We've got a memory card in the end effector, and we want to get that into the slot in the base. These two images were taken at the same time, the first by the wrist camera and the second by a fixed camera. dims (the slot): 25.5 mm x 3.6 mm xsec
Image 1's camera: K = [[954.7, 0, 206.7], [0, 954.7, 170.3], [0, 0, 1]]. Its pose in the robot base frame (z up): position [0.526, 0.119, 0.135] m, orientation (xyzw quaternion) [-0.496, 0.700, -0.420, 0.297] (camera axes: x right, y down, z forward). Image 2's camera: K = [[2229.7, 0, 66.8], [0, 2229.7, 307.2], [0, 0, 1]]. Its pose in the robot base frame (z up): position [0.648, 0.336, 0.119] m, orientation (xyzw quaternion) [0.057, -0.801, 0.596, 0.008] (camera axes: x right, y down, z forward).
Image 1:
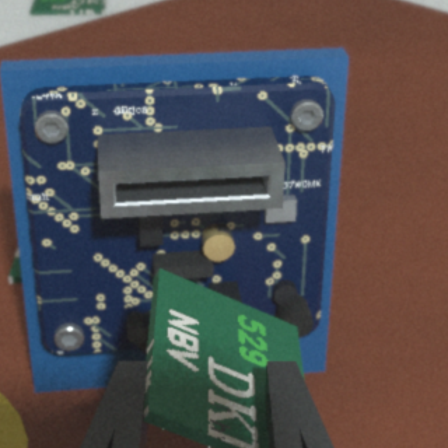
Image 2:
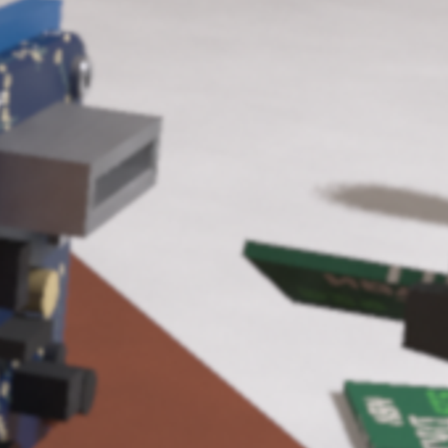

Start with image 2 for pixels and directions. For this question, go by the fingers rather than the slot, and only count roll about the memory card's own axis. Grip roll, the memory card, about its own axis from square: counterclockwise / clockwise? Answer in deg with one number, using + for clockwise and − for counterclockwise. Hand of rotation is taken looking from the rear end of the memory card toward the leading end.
+27
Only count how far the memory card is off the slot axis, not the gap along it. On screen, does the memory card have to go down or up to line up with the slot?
Up
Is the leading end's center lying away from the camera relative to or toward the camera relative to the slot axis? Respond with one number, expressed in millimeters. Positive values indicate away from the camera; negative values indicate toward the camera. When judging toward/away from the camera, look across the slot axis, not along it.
+5.9
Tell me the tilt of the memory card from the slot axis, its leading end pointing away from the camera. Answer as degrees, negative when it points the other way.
+6
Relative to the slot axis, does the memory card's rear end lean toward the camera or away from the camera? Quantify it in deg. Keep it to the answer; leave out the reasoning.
toward, 6 degrees
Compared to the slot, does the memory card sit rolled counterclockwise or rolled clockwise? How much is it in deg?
clockwise, 27 degrees
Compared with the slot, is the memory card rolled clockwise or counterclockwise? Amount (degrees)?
clockwise, 27 degrees
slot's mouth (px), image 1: (192, 190)
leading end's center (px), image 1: (226, 302)
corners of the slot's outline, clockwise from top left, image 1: (115, 184), (269, 176), (268, 195), (116, 204)
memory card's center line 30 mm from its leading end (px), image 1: (230, 438)
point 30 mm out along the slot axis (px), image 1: (213, 295)
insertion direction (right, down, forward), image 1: [-0.11, -0.47, 0.88]
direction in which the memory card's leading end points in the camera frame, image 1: [0.00, -0.45, 0.89]
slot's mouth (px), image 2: (125, 175)
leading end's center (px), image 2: (268, 272)
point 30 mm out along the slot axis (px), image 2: (372, 212)
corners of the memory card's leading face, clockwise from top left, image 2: (244, 238), (294, 287), (290, 303), (240, 255)
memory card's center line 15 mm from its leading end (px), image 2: (388, 293)
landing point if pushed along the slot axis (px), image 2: (126, 249)
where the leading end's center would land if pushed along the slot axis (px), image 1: (212, 240)
